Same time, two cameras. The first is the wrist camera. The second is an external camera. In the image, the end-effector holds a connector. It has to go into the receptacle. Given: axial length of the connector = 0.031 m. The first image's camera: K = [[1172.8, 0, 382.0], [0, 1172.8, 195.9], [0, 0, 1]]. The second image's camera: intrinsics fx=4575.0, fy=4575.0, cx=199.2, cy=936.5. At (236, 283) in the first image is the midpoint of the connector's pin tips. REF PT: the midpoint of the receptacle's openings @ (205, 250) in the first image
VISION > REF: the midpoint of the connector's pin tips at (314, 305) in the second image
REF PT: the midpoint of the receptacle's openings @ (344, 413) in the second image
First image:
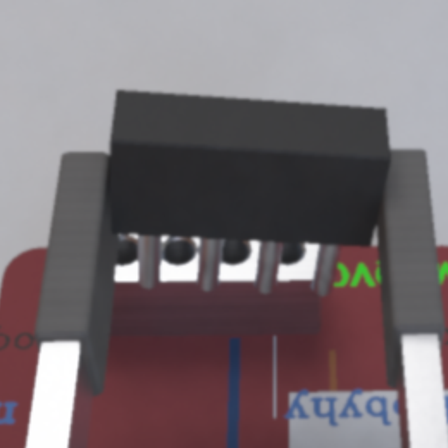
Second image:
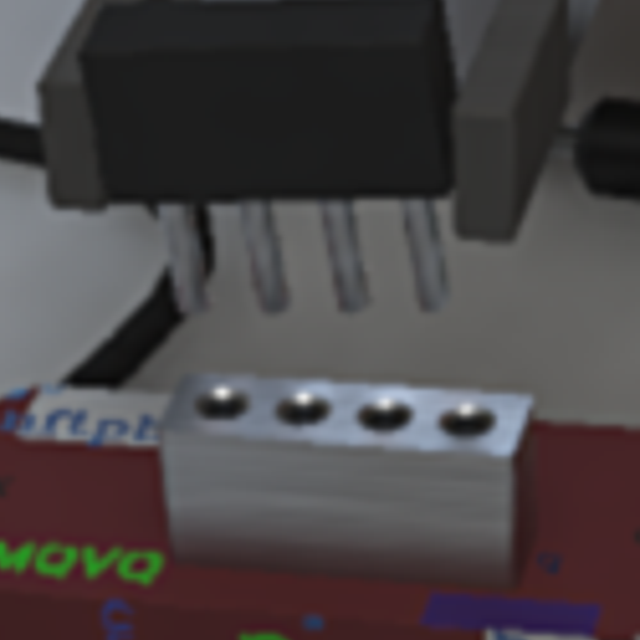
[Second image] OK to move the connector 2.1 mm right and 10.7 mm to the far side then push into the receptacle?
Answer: Not yet. That move goes the wrong way. Tilt the connector's upper end 6° right and 2° to the far side, pivoting on its leading end. Move the connector 2.1 mm right and 10.7 mm to the near side. Then guide it straight in.
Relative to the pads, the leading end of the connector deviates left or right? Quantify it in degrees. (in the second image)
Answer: right, 6°
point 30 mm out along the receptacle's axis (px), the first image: (194, 114)
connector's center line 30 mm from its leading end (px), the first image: (252, 130)
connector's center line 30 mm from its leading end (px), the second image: (260, 32)
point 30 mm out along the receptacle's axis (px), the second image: (324, 131)
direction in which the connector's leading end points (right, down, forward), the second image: [0.18, 0.75, 0.64]
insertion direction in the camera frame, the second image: [0.08, 0.79, 0.61]
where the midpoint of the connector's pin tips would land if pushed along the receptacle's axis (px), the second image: (318, 357)
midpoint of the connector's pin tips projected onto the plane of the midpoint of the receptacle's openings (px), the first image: (238, 305)
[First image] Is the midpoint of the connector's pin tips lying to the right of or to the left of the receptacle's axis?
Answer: right
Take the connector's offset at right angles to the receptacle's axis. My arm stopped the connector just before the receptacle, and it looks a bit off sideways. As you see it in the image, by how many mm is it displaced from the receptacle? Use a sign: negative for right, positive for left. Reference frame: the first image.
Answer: -4.1 mm
